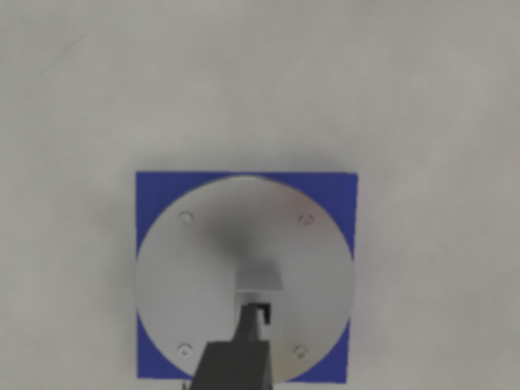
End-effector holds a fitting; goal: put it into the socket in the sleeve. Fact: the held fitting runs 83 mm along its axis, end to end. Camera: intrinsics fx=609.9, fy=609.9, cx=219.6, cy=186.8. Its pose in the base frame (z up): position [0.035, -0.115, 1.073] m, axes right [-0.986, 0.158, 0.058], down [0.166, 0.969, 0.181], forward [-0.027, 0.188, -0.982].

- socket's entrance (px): (259, 313)
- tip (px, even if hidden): (253, 318)
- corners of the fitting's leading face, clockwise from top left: (245, 311), (260, 310), (261, 325), (246, 325)
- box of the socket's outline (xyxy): [247, 302, 271, 324]
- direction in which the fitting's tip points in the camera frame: [0.14, -0.16, 0.98]
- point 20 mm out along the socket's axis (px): (261, 337)
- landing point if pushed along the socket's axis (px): (252, 311)
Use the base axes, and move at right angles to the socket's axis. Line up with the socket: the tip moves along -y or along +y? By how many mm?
1.0 mm +y
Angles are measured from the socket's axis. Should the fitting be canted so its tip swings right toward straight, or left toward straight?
Left
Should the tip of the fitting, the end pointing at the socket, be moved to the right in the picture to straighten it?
No
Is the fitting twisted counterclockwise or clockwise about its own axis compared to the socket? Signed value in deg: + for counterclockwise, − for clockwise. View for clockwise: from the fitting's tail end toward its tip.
6
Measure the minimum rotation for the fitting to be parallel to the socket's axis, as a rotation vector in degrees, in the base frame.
[-2, -7, 0]
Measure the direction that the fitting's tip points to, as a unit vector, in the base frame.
[-0.20, 0.05, -0.98]
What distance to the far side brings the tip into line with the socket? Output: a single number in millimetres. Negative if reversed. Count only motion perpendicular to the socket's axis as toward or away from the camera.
0.8
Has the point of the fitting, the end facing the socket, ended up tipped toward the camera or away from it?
Away from it
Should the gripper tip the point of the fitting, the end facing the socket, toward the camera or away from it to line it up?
Toward the camera
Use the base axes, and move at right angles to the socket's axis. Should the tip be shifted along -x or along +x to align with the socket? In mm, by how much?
2.1 mm -x
